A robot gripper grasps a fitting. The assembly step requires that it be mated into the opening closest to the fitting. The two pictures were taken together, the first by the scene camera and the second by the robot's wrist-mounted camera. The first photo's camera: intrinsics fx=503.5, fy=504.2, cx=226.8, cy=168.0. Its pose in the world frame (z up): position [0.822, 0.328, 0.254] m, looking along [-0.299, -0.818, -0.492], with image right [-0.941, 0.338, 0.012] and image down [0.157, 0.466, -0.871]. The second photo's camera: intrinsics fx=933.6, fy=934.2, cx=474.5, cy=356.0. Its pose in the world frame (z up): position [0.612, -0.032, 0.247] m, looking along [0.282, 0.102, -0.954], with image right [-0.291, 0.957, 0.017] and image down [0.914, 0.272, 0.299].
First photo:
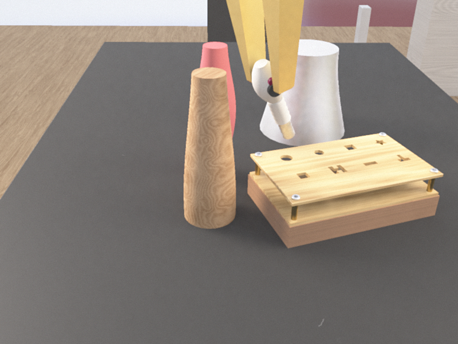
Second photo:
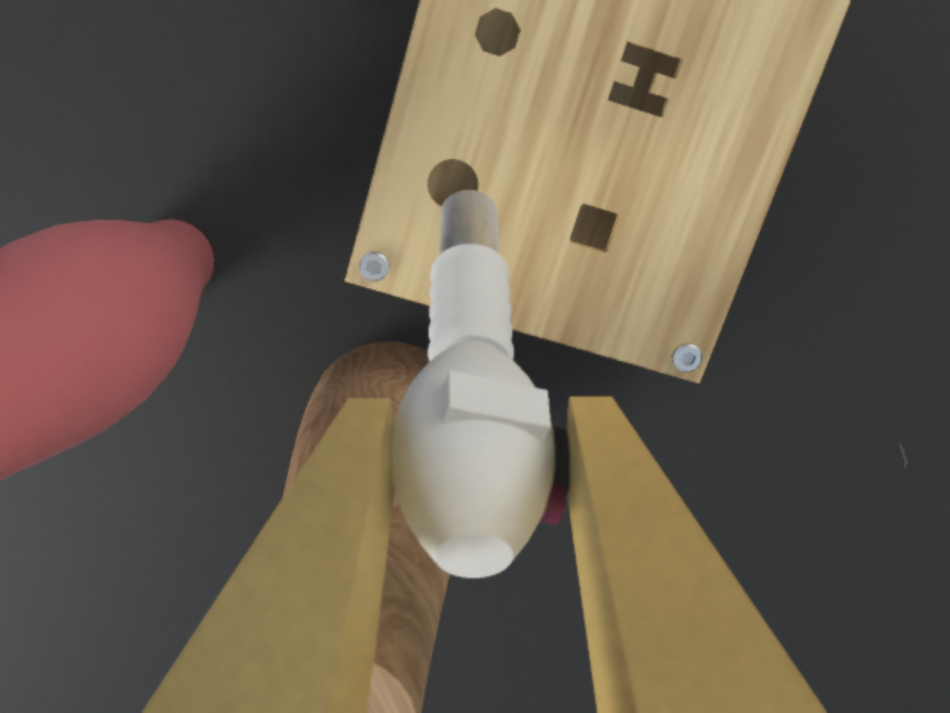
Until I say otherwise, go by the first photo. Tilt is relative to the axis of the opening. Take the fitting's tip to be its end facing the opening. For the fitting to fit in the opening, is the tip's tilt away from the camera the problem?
Yes
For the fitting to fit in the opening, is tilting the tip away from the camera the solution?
No
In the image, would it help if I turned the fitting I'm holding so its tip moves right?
No
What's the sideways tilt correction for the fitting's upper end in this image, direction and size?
Right, 18.9°
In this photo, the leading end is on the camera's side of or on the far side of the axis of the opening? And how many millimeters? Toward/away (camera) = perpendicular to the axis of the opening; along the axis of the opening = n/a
3.8 mm to the camera's side
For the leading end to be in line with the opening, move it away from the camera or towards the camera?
away
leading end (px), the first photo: [288, 134]
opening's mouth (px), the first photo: [286, 157]
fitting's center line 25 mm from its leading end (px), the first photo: [280, 113]
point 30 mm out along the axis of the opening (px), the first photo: [288, 127]
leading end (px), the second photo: [468, 212]
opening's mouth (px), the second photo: [452, 185]
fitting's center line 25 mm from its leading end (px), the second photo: [470, 297]
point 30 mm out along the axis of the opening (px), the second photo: [451, 205]
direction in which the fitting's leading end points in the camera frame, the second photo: [-0.01, -0.70, 0.71]
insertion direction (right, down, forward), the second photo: [-0.02, -0.30, 0.95]
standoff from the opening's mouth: 24.6 mm
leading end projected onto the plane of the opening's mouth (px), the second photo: [467, 195]
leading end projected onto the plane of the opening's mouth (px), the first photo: [286, 160]
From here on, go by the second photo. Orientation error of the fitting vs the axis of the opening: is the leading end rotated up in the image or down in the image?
up
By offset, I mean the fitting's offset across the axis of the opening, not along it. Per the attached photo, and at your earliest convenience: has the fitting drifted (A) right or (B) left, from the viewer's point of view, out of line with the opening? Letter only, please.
A
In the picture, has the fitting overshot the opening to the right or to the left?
It has overshot to the right.
